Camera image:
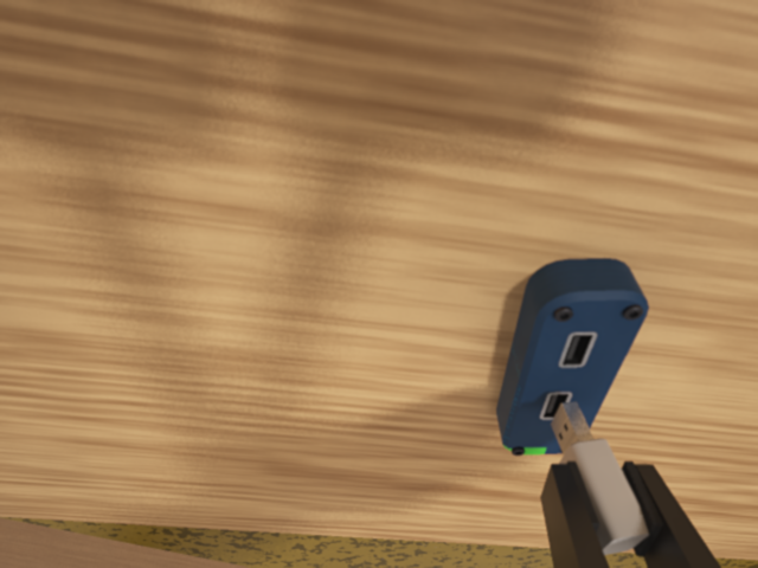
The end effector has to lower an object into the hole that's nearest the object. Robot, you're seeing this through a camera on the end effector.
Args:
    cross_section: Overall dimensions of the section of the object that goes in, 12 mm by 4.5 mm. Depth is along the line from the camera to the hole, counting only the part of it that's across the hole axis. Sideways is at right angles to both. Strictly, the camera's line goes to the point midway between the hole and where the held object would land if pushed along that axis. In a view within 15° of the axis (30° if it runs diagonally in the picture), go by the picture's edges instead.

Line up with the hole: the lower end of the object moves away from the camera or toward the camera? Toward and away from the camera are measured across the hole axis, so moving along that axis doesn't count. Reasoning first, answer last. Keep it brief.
Tip at (562, 412), hole at (555, 406)
Gap along the axis ≈ 5.2 mm
Pushed straight in, it lands at (558, 397)
Its miss has a component of 8.4 px toward the camera
Scale that way ≈ 1.8 px/mm
Offset = 8.4 / 1.8 = 4.7 mm
Answer: away

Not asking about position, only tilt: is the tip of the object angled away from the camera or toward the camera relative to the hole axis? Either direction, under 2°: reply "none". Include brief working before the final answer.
Tip at (562, 412)
30 mm back along its center line: (611, 521)
If it were straight, that would be at (596, 520)
The difference has a component of 4.5 px away from the camera
At about 1.52 px/mm, that's 4.5 / 1.52 = 3.0 mm
Its rear end leans asin(3.0 / 30) = 6° that way, so its tip points toward the camera
Answer: toward

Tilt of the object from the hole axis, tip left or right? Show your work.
Tip at (562, 412)
30 mm back along its center line: (611, 521)
If it were straight, that would be at (596, 520)
The difference has a component of 15.3 px right
At about 4.31 px/mm, that's 15.3 / 4.31 = 3.5 mm
Its rear end leans asin(3.5 / 30) = 7° that way, so its tip points left
Answer: left

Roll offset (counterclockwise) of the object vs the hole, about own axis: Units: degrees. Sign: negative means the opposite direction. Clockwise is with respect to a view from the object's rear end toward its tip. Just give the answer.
-2

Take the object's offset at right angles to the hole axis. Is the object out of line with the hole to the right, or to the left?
right

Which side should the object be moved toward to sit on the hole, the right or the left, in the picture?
left
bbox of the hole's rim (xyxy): [542, 393, 569, 417]
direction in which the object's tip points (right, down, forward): [-0.15, -0.72, 0.67]
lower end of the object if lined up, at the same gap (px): (560, 421)
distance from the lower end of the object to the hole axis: 4.9 mm
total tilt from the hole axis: 9°
